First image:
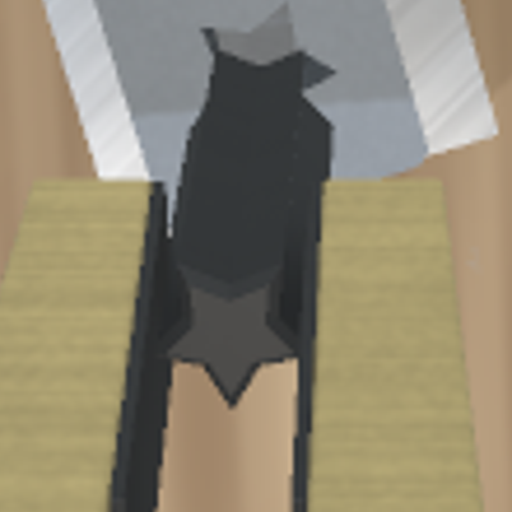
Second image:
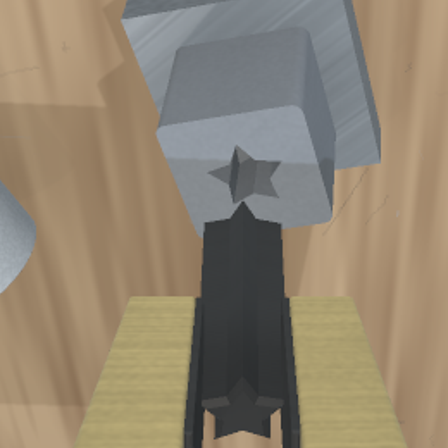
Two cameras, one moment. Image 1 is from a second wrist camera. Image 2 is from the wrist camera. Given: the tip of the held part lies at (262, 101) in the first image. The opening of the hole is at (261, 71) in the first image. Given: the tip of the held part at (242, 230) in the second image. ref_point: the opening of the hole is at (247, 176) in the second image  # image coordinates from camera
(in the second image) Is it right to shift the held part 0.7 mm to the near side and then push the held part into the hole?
Not yet. Tilt the held part's back end 4.2° left and 7.0° to the far side, pivoting on its tip. Turn it 15.6° counterclockwise, as seen from its back end. Then make that move, and push it straight in.
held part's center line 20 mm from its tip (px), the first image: (242, 241)
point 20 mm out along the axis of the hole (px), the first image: (271, 164)
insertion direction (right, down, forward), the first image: [-0.09, -0.15, 0.98]
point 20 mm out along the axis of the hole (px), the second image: (232, 288)
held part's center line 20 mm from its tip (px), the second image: (242, 340)
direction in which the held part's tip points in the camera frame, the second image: [-0.09, -0.63, 0.77]
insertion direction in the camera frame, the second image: [0.01, -0.71, 0.70]
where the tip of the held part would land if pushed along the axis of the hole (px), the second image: (249, 181)
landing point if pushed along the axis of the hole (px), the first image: (257, 61)

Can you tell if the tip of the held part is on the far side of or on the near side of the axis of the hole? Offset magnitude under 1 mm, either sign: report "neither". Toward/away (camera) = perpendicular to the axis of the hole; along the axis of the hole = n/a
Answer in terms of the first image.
neither
